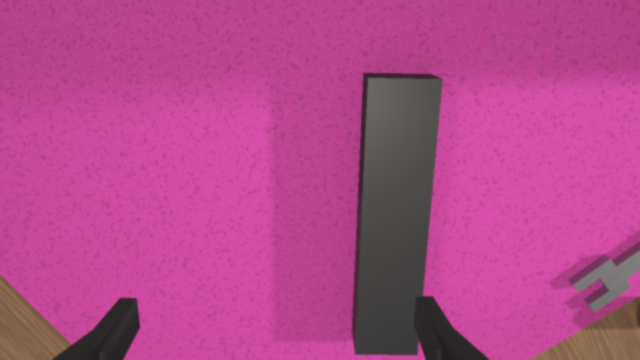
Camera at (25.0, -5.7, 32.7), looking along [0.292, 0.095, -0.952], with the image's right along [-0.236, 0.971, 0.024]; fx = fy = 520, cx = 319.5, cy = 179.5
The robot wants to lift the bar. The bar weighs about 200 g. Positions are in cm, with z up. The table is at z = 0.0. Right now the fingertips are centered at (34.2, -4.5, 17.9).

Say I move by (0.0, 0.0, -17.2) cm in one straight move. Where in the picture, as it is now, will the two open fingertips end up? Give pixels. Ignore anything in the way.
(222, 164) and (361, 164)

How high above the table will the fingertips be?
0.8 cm

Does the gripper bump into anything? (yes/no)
yes

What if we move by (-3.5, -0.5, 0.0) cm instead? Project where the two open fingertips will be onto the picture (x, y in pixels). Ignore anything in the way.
(139, 210) and (433, 209)

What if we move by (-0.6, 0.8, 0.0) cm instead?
(166, 302) and (442, 300)

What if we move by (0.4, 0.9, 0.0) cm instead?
(164, 328) and (436, 326)
